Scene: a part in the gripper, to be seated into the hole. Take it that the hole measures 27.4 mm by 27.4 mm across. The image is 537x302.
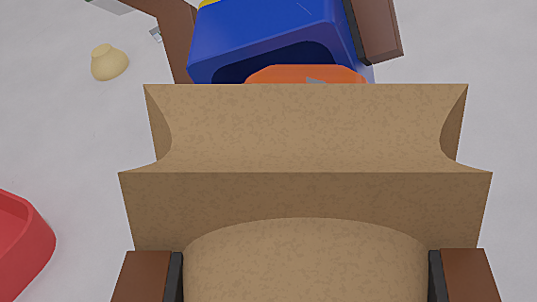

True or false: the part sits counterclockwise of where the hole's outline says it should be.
False.

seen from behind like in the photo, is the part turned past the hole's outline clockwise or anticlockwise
clockwise

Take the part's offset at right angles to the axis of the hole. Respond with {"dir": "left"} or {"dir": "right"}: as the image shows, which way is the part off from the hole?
{"dir": "right"}

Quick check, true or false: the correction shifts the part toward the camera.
False
